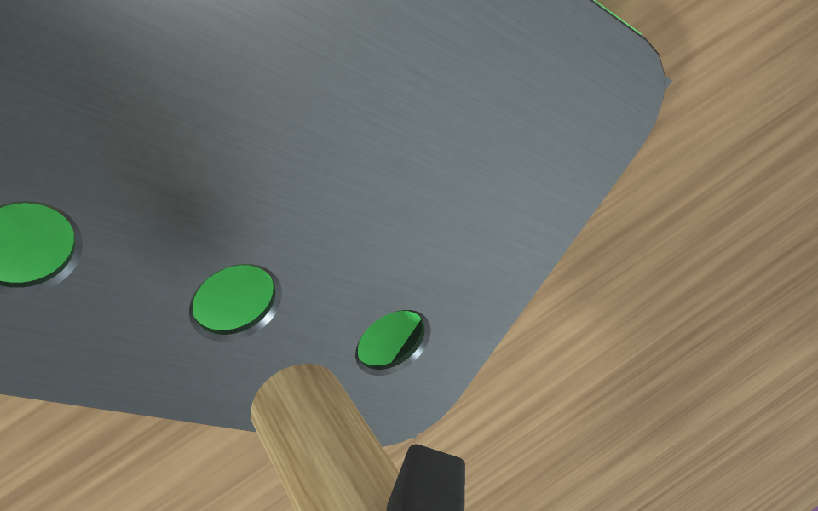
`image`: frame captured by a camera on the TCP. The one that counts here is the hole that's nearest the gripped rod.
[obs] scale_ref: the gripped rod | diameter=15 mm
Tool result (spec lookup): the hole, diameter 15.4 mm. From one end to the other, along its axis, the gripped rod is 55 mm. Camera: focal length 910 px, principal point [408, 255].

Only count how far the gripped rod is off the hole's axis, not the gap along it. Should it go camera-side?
Yes.
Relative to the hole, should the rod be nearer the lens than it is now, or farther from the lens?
Nearer
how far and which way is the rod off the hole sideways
1.1 mm right
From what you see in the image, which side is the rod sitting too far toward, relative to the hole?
The right
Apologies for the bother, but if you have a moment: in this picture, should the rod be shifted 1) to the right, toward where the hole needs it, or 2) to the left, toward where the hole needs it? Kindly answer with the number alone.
2
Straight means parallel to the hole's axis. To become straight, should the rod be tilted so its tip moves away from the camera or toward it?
It should be tilted so its tip moves toward the camera.
